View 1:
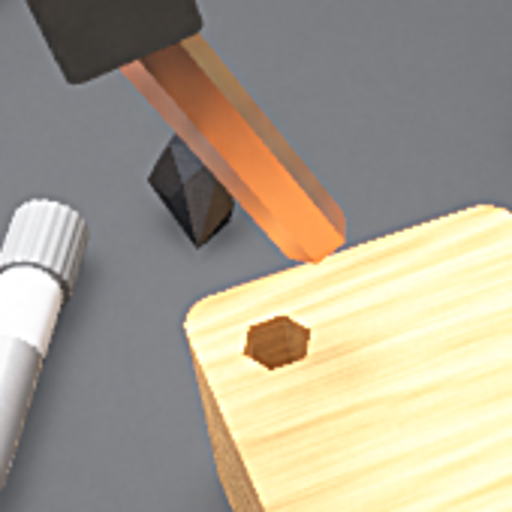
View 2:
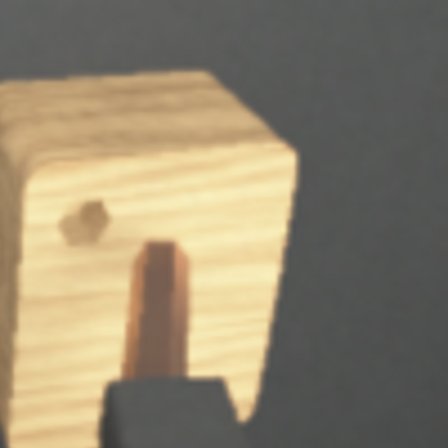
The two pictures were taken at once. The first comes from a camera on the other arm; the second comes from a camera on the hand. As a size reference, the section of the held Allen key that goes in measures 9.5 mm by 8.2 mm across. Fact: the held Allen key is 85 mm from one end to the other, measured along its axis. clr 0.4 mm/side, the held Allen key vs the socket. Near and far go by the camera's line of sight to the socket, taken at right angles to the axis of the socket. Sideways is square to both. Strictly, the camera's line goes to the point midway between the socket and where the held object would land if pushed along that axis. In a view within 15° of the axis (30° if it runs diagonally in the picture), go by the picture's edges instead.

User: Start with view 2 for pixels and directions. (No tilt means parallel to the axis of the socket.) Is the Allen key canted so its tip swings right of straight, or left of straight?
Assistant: Right
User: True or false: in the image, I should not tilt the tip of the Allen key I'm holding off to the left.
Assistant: False
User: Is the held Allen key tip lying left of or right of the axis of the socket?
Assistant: Right
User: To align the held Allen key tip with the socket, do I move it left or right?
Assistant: Left
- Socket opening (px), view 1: (277, 342)
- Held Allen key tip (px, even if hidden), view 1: (318, 237)
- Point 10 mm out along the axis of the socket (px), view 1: (269, 295)
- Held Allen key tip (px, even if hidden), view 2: (162, 259)
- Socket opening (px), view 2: (84, 222)
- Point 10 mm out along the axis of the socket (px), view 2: (102, 250)
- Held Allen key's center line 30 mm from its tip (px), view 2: (155, 363)
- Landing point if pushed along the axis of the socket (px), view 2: (127, 212)
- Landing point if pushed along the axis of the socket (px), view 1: (327, 318)
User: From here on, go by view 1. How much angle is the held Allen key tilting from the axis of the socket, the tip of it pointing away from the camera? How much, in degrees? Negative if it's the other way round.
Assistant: 6
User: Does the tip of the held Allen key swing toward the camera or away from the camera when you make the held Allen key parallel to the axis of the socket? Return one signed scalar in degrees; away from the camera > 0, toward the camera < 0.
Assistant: -6
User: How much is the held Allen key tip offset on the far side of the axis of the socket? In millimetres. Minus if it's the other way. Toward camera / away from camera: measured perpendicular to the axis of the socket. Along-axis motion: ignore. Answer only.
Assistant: 3.1
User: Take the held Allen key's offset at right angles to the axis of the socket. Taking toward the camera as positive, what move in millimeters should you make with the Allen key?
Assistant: 3.1 mm
